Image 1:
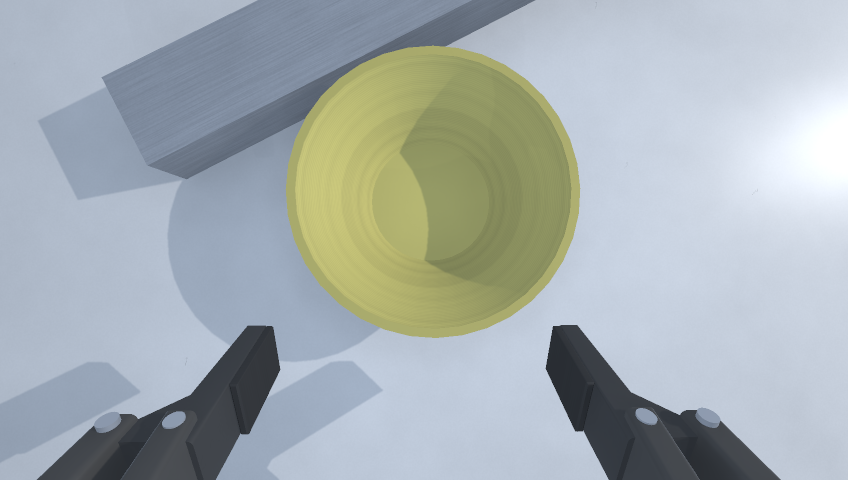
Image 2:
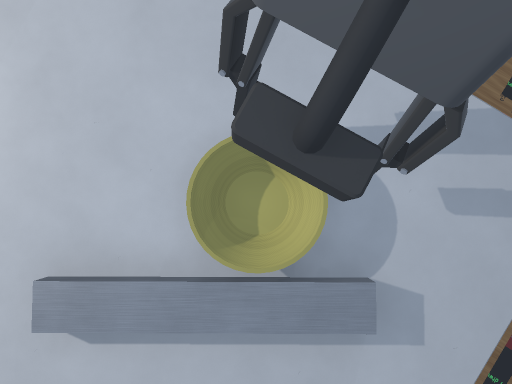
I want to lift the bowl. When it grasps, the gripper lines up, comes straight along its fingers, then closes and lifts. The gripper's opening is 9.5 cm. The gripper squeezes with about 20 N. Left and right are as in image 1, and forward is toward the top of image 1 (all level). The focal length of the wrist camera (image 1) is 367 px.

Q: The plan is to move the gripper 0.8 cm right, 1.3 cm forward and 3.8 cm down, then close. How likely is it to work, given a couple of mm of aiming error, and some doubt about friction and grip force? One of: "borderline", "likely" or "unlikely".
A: unlikely

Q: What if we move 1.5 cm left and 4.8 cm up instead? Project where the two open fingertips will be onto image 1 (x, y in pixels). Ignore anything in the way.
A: [121, 402] and [560, 400]

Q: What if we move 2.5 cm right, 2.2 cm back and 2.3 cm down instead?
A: [359, 389] and [589, 387]
